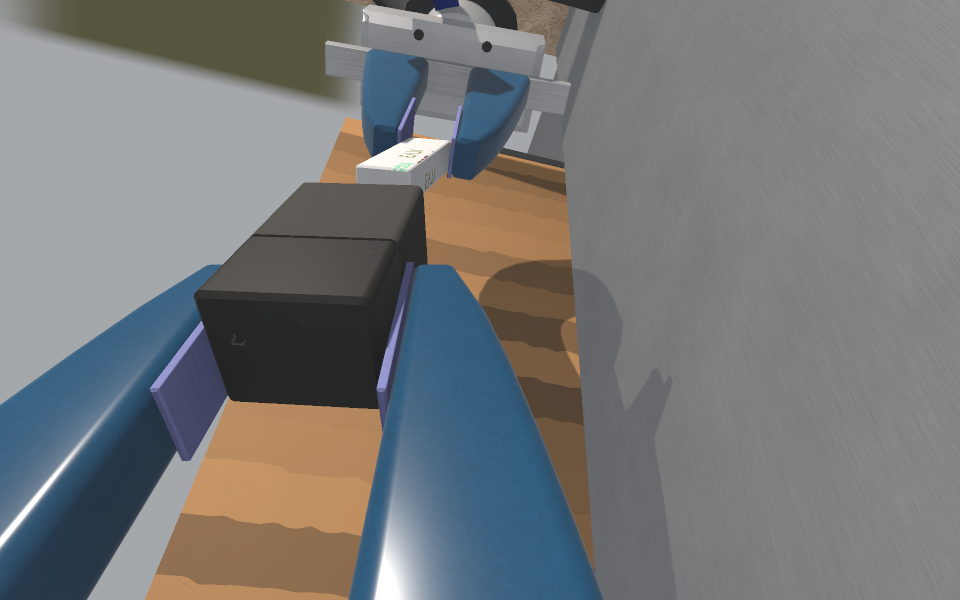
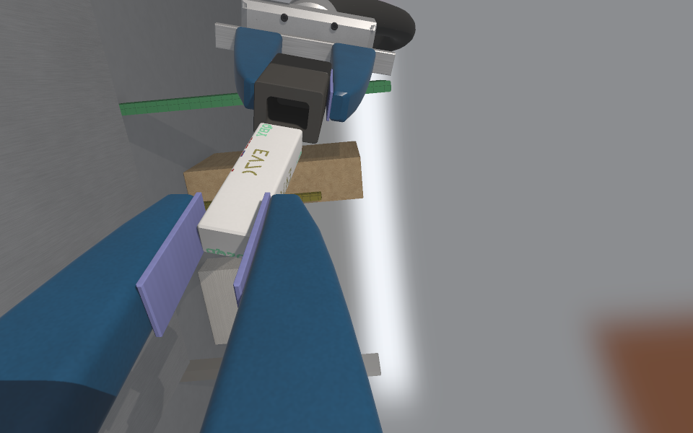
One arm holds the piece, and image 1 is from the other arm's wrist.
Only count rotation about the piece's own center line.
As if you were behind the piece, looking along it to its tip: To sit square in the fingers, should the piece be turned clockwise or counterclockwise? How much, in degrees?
counterclockwise, 6°

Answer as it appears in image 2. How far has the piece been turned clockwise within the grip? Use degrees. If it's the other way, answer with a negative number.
+6

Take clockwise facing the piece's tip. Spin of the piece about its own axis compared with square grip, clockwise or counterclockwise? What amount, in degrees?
counterclockwise, 6°

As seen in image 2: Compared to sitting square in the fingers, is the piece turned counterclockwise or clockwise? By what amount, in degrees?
clockwise, 6°
